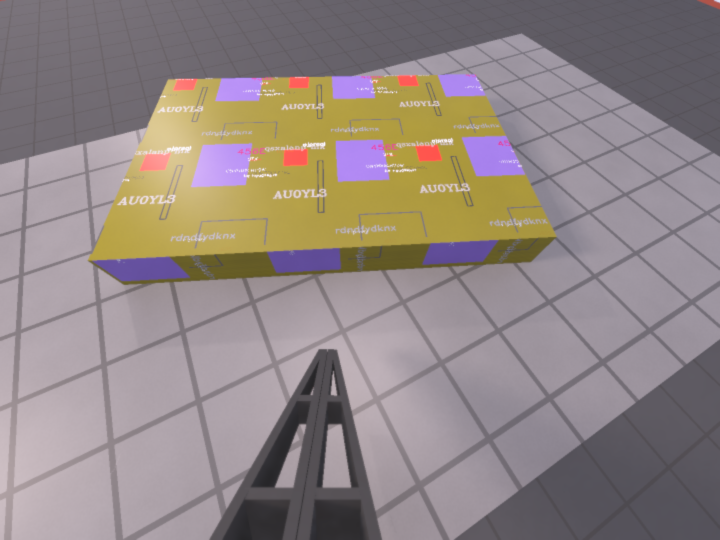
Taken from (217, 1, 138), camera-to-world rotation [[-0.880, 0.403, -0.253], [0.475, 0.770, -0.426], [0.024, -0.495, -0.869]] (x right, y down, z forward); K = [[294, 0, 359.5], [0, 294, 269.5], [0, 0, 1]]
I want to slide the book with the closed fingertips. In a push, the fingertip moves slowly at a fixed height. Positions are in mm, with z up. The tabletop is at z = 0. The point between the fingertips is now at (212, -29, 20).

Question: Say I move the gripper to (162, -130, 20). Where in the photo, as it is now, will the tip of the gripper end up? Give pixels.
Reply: (331, 160)

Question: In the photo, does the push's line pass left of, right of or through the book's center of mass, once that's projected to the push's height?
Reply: Through it

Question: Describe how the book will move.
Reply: It slides along with almost no turn.

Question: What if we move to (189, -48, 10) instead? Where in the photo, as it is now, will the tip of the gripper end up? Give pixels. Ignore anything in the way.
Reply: (357, 299)
